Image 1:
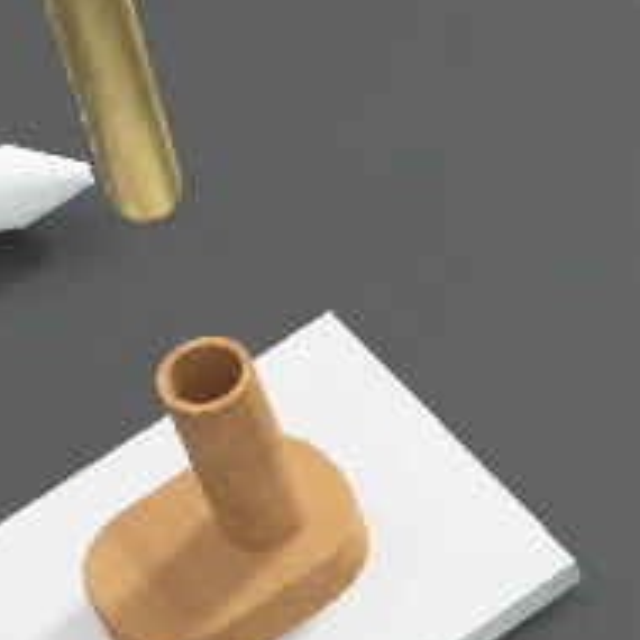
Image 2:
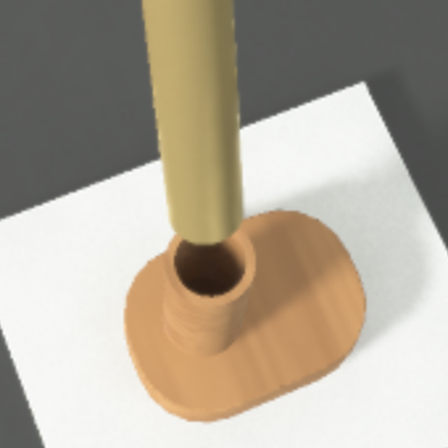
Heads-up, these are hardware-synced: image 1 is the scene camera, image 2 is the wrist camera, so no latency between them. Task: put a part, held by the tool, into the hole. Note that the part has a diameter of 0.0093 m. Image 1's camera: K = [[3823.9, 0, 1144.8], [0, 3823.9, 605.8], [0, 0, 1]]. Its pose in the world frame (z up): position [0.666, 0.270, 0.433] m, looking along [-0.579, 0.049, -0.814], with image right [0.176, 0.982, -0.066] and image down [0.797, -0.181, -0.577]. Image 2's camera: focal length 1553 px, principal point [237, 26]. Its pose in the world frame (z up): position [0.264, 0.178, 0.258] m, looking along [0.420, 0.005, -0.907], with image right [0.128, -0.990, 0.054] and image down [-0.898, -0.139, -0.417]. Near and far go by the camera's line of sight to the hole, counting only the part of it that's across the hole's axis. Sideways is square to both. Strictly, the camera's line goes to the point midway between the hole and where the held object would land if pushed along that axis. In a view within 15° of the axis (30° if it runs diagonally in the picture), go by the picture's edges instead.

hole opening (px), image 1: [204, 373]
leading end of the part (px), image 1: [144, 187]
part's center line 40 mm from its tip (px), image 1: [98, 31]
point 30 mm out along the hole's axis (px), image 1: [141, 225]
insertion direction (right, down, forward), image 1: [0.07, 0.58, 0.81]
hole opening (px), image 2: [210, 261]
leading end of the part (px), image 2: [206, 212]
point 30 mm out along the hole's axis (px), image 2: [219, 193]
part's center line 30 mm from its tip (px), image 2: [191, 49]
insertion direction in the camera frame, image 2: [-0.05, 0.42, 0.91]
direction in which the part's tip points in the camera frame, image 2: [0.04, 0.66, 0.75]
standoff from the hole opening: 33.0 mm
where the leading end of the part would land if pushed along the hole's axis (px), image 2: [197, 284]
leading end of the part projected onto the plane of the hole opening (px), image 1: [213, 351]

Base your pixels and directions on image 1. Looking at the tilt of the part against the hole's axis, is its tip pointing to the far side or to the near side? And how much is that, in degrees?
far side, 17.5°

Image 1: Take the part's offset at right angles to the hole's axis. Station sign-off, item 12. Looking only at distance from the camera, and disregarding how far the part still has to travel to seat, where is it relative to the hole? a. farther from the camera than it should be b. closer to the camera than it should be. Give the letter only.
a

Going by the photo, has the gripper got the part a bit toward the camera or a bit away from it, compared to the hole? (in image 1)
A bit away from the camera, 3.1 mm.

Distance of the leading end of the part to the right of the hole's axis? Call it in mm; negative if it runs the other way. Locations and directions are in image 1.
2.2

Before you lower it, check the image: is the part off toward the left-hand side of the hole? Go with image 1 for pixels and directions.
No

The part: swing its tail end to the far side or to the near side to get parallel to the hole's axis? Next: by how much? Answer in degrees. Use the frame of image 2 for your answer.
near side, 16.3°

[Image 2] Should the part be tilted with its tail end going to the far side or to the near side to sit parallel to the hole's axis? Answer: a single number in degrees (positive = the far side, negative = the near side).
-16.3
